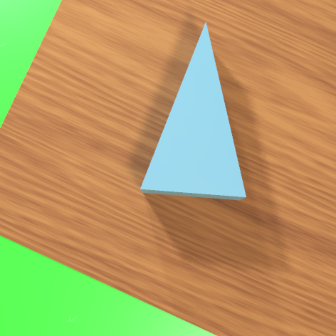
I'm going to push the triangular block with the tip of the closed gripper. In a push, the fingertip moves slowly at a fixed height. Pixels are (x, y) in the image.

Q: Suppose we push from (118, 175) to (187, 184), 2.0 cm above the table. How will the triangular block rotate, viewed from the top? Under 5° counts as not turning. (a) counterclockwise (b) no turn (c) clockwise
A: a
